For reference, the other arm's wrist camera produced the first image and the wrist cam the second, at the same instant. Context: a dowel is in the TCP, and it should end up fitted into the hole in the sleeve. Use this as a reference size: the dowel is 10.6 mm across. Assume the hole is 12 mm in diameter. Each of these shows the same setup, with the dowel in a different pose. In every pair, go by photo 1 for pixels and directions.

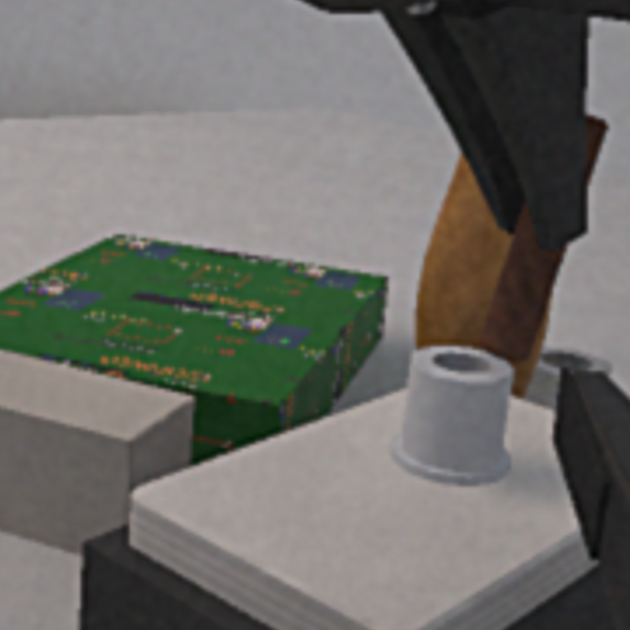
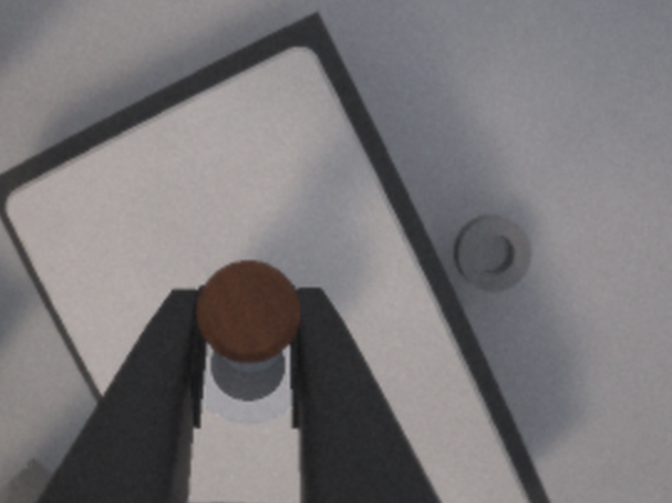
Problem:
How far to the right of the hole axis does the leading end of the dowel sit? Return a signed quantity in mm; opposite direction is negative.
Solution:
7.6

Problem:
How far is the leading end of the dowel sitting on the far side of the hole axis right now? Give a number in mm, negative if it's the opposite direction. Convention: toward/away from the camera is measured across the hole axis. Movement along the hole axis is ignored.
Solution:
5.3

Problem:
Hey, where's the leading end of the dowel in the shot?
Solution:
(502, 354)

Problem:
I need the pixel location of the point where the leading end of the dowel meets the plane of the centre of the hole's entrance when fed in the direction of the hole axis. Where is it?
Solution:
(501, 359)

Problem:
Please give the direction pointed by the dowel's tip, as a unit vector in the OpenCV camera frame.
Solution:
[-0.27, 0.94, 0.21]

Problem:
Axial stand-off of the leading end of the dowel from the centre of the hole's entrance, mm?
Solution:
1.2 mm

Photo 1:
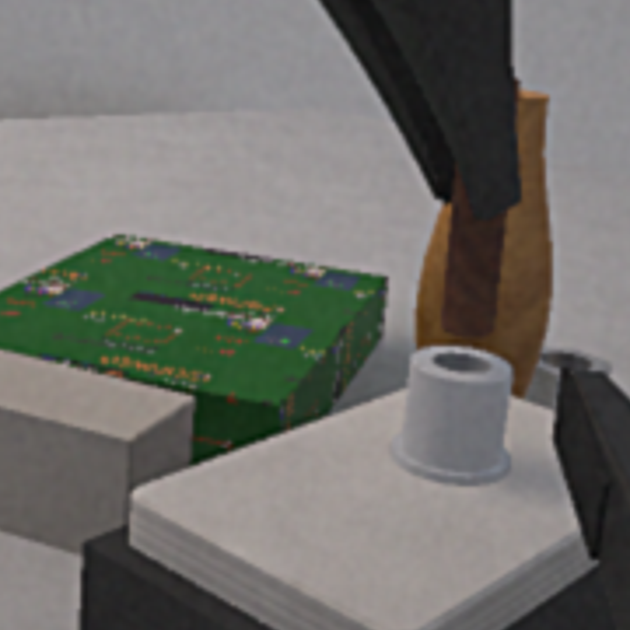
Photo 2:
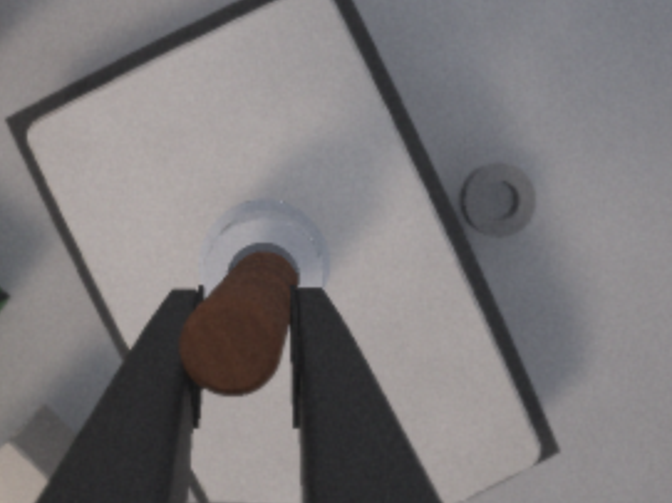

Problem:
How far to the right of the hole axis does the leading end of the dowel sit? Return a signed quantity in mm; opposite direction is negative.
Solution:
0.1

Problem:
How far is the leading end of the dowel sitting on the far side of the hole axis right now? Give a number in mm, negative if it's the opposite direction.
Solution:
-0.2

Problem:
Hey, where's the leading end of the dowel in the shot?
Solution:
(466, 332)

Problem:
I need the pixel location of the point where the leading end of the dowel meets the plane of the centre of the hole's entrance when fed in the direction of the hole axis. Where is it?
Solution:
(462, 363)

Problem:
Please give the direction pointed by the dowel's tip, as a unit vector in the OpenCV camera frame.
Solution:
[-0.07, 0.98, 0.20]

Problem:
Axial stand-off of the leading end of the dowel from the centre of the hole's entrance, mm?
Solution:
6.5 mm

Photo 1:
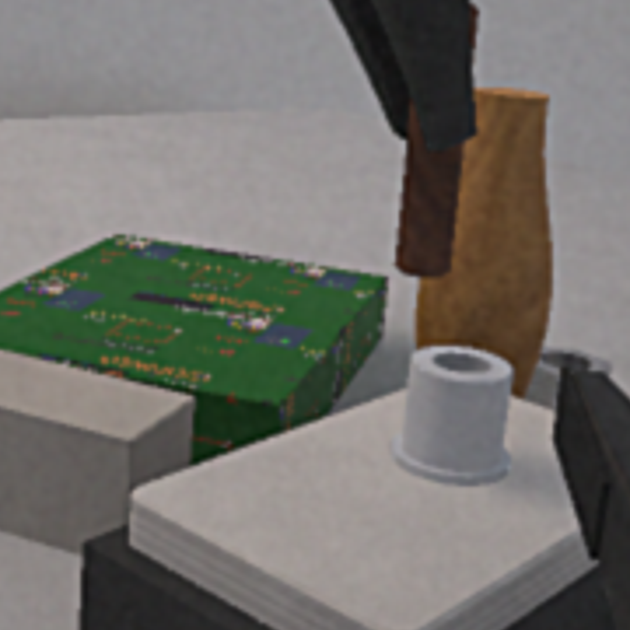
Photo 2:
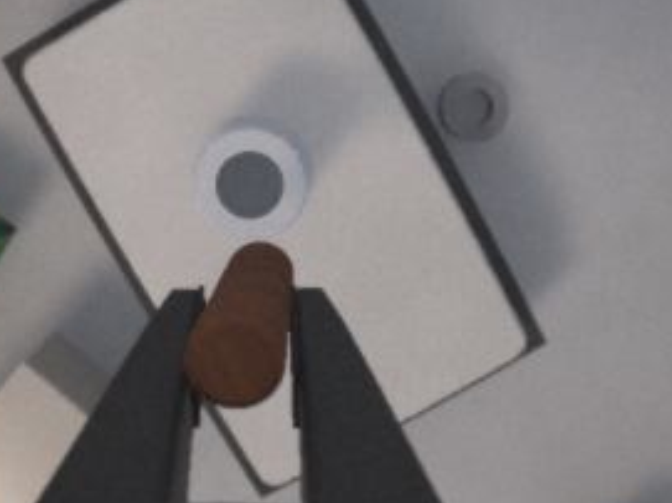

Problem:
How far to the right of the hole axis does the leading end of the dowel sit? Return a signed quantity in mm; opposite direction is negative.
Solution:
-9.7

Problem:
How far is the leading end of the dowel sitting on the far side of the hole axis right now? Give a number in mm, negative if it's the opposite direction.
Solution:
-7.6

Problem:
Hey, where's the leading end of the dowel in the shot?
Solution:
(422, 273)

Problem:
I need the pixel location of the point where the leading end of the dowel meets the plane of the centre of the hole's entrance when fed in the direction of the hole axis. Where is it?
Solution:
(410, 368)

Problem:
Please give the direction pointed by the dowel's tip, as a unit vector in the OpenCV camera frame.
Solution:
[-0.07, 0.97, 0.22]

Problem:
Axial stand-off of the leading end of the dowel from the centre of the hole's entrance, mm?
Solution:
19.3 mm
